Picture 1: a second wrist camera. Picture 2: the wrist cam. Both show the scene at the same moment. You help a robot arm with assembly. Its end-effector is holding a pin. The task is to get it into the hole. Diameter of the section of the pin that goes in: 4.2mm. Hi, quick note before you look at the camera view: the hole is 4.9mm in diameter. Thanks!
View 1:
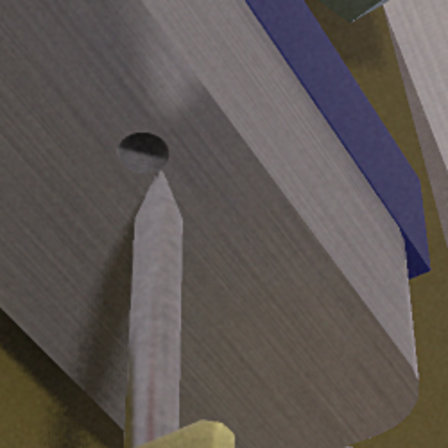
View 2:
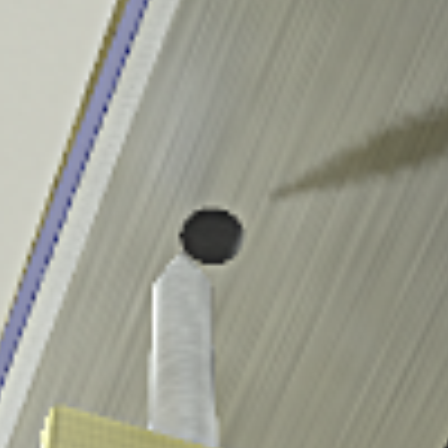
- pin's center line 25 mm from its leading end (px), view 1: (153, 385)
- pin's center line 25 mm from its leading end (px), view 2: (182, 421)
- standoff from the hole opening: 4.6 mm

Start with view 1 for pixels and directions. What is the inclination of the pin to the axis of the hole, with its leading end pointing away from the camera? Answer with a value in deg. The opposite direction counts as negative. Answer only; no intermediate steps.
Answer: -3

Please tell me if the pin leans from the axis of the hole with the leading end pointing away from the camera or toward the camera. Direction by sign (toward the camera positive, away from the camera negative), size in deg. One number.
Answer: 3
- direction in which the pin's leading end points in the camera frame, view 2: [-0.02, -0.41, 0.91]
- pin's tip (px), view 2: (182, 255)

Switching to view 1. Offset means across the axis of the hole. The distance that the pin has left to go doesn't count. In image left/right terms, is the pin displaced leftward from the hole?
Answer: No

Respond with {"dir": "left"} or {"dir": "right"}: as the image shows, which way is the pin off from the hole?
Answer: {"dir": "right"}
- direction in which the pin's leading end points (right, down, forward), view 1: [0.03, -0.76, 0.65]
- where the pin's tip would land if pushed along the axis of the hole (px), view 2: (184, 227)
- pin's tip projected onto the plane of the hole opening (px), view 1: (163, 143)
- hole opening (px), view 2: (212, 236)
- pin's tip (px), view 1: (160, 173)

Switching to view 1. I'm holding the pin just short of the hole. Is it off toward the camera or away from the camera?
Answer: It's off toward the camera.

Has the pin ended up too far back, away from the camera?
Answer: No
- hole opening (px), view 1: (143, 153)
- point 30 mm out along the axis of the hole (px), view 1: (118, 387)

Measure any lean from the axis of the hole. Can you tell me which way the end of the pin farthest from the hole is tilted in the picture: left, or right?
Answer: Right
